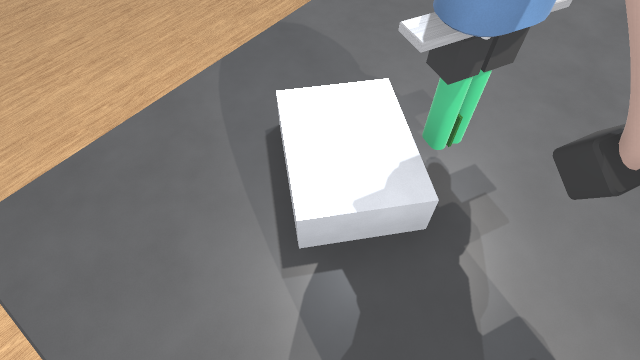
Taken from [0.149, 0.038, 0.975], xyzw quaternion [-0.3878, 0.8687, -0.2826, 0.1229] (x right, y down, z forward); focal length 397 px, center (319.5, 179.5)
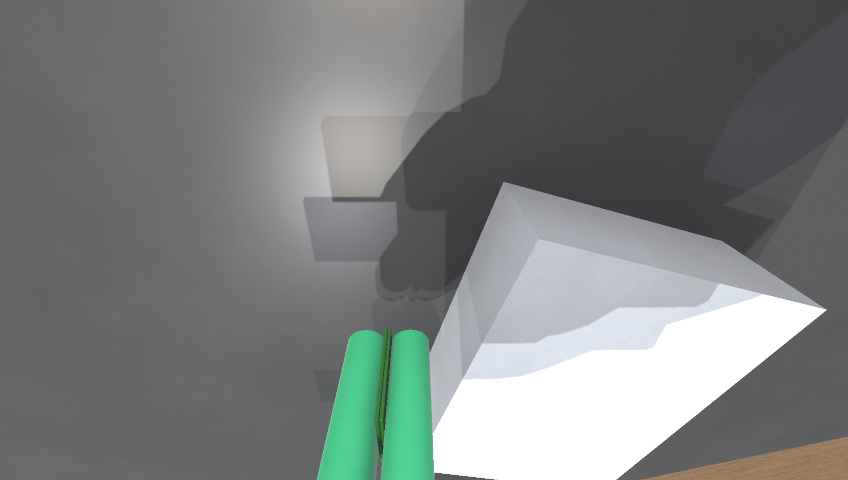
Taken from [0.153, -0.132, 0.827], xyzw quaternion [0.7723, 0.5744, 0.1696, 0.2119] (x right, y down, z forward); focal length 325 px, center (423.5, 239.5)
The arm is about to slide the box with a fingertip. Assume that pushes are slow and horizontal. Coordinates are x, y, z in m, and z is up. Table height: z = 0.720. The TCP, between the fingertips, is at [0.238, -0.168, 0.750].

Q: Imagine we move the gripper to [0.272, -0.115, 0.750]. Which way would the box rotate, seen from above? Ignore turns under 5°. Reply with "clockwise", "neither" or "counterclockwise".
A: neither

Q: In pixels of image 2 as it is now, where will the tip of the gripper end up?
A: [552, 379]

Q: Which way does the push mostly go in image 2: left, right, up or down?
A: right

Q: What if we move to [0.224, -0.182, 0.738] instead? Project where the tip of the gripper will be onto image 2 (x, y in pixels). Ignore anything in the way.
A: [342, 305]

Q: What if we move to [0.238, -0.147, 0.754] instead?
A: [448, 346]

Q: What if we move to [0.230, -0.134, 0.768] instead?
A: [489, 357]

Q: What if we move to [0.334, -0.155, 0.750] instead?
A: [480, 469]
